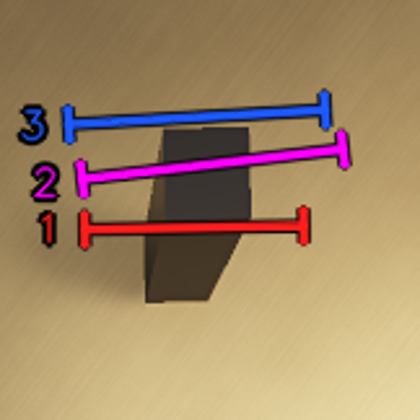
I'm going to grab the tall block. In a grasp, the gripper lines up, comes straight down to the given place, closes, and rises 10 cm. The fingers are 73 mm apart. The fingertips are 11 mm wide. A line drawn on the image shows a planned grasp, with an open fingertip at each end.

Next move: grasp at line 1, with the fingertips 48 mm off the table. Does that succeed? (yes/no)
yes
